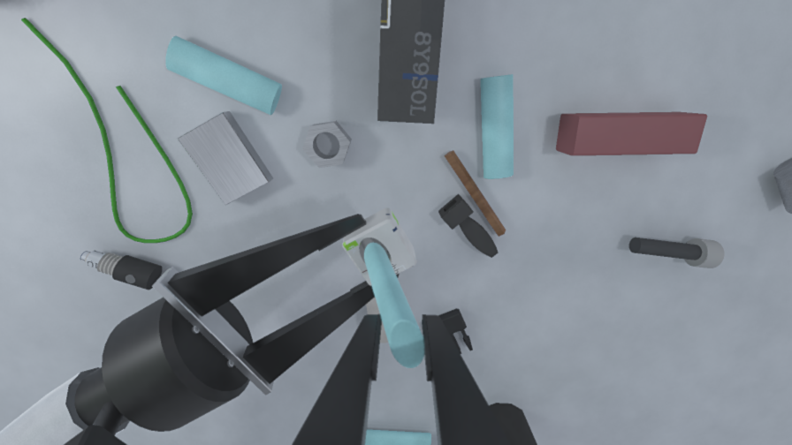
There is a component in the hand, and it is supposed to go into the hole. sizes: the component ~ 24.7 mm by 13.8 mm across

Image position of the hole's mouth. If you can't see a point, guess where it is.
[375, 255]
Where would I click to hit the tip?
[376, 260]
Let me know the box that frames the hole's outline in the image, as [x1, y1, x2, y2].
[359, 237, 391, 272]
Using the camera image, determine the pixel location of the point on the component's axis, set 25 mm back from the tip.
[384, 280]
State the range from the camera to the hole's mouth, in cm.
22.5 cm
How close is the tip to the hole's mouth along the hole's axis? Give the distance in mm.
12 mm
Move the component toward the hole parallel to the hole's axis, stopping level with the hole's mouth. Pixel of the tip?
[376, 250]
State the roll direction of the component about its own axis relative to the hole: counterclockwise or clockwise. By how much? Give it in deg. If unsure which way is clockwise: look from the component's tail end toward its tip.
clockwise, 13°
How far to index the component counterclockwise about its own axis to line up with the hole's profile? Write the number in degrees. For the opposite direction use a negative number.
13
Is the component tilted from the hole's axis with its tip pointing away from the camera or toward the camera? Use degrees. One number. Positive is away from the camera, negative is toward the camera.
4
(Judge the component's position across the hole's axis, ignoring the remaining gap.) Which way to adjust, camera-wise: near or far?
Far.
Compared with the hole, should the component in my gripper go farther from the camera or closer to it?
It should go farther from the camera.
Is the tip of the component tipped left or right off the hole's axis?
left
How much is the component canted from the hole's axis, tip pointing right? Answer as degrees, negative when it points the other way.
-8
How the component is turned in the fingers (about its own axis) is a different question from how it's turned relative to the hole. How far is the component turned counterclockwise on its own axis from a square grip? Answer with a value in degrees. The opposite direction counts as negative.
16
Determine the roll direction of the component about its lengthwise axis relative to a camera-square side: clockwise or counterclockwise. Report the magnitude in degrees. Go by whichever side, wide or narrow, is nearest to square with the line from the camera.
clockwise, 1°
